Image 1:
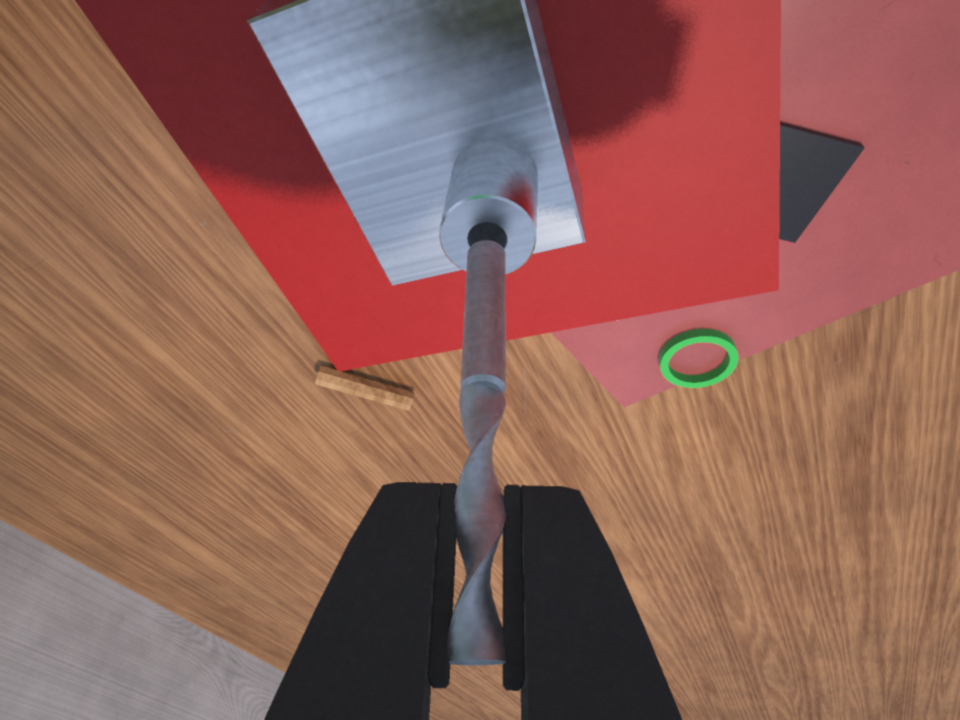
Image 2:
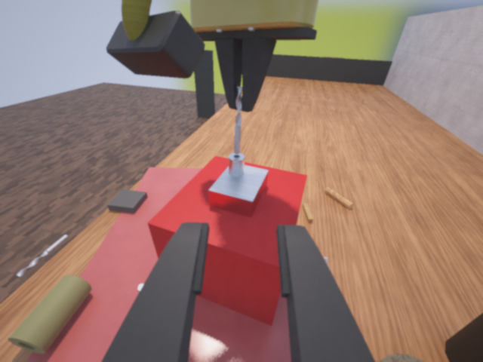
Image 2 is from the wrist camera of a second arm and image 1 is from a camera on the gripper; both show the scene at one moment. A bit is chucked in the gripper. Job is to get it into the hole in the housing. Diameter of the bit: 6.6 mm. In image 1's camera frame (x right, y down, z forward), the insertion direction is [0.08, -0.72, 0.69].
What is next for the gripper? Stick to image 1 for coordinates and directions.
Tilt the bit's back end 3.7 deg to the left and 5.9 deg toward the viewer, pivoting on its leading end. Then slide it straight in.
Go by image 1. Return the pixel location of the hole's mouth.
[487, 239]
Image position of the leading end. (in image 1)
[486, 252]
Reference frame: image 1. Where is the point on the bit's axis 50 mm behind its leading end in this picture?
[479, 526]
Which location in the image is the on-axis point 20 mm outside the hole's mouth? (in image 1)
[478, 314]
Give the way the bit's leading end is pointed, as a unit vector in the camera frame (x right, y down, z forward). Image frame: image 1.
[0.03, -0.79, 0.61]
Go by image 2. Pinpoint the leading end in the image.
[236, 153]
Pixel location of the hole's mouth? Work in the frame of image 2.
[236, 156]
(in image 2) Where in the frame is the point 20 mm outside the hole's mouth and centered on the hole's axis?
[237, 139]
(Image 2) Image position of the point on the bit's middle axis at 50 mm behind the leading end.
[239, 104]
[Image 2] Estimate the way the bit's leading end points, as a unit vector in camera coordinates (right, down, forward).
[-0.06, 0.88, 0.47]
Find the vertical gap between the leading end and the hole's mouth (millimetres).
3.7 mm
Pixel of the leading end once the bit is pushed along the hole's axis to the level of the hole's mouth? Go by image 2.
[236, 156]
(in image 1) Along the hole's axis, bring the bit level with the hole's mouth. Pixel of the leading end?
[487, 240]
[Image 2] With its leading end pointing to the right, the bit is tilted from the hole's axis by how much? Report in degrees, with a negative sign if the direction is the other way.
-1.5
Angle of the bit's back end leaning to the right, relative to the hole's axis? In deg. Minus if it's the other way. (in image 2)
1.5
